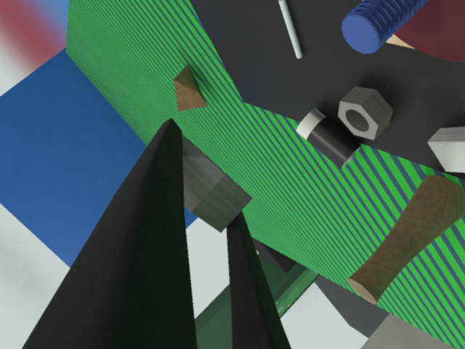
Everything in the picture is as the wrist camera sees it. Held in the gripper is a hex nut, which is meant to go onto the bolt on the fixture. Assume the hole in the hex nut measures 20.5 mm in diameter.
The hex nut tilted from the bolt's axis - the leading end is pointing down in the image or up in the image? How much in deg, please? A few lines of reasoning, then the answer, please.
Leading end at (216, 164)
10 mm back along its center line: (198, 184)
If it were straight, that would be at (196, 183)
The difference has a component of 2.3 px down in the image
At about 2.72 px/mm, that's 2.3 / 2.72 = 0.8 mm
Its back end leans asin(0.8 / 10) = 5° that way, so its leading end points up in the image
Answer: up, 5°
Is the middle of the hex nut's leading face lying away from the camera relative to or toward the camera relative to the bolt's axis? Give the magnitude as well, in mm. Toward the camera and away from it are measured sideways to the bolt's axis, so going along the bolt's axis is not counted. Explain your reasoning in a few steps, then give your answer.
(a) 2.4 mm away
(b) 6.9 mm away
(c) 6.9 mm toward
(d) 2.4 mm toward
Leading end at (216, 164), bolt at (359, 35)
Gap along the axis ≈ 83.8 mm
Pushed straight on, it lands at (360, 31)
Its miss has a component of 3.9 px toward the camera
Scale that way ≈ 1.6 px/mm
Offset = 3.9 / 1.6 = 2.4 mm
Answer: d
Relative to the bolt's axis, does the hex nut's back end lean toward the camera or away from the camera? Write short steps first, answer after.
If it were straight, the hex nut would be seen about 78° from end-on
It's seen about 90° from end-on
Its back end leans 90 - 78 = 12° away from the camera, so its leading end points toward the camera
Answer: away
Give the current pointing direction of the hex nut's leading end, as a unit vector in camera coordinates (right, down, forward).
[0.67, -0.74, 0.00]
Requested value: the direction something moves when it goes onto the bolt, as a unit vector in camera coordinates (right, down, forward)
[0.71, -0.67, 0.23]
